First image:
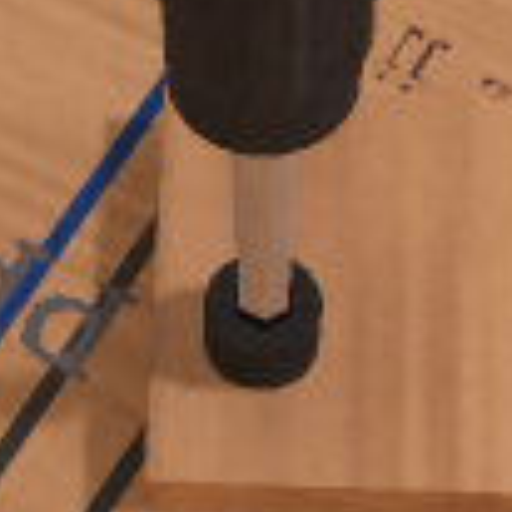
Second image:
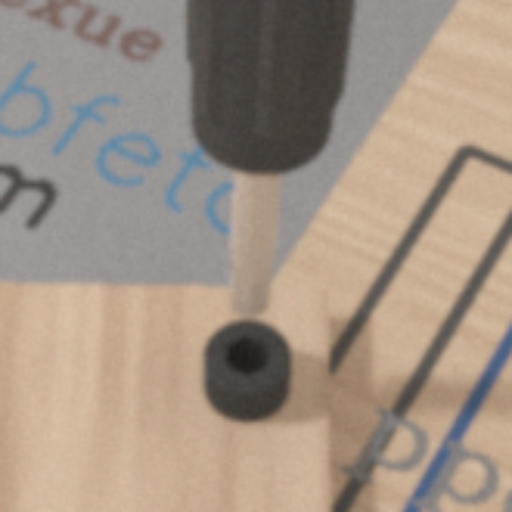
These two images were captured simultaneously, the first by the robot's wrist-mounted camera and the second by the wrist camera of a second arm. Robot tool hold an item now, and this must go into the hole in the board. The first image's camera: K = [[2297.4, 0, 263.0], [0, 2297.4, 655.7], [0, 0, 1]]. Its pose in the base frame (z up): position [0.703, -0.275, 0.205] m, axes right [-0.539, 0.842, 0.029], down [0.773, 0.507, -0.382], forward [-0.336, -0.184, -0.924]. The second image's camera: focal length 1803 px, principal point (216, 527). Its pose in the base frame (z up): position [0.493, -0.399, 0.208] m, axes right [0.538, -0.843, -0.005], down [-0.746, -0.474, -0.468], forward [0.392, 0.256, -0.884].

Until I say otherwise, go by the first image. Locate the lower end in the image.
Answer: (263, 296)

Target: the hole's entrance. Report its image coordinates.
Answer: (263, 301)

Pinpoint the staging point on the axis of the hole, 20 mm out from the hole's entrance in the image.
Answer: (270, 181)

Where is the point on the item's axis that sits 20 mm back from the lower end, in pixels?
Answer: (263, 174)

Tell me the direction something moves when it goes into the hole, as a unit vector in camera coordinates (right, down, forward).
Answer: [-0.03, 0.38, 0.92]

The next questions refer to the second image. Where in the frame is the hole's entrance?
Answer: (247, 354)

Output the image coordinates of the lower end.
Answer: (249, 303)

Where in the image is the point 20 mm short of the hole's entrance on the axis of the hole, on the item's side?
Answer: (249, 260)

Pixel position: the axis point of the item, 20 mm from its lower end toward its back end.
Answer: (256, 201)

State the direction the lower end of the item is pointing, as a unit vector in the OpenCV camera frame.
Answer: [-0.02, 0.48, 0.88]

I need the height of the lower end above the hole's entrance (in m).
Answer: 0.0065

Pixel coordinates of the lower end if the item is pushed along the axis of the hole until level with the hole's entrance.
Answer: (248, 332)

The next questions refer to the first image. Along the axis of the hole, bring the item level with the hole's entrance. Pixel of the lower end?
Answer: (261, 332)

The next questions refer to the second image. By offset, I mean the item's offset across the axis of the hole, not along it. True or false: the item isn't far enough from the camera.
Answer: False

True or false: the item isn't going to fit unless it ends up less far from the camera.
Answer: True

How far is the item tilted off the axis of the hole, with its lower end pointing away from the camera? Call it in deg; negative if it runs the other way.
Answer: -1

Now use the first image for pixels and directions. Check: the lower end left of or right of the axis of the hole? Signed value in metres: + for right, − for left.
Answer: 0.0000
